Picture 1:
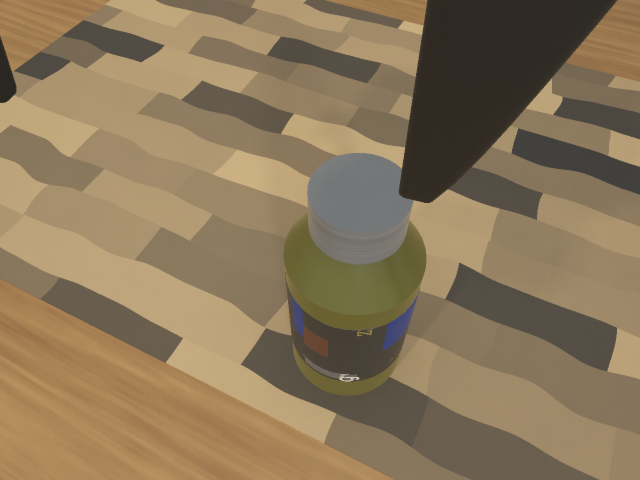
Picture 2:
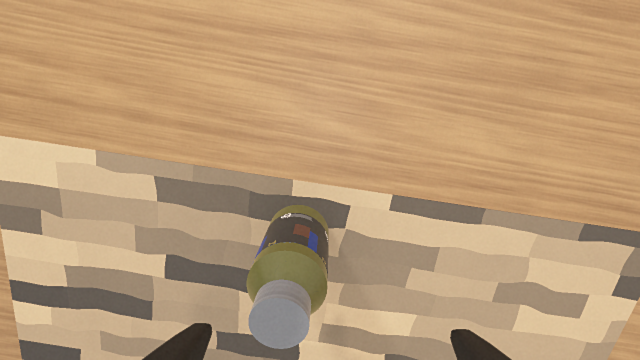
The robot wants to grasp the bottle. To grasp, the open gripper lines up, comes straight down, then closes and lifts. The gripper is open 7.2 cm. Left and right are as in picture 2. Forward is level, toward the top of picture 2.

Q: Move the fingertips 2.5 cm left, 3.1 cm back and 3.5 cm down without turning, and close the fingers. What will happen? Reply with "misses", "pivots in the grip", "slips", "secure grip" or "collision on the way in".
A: misses
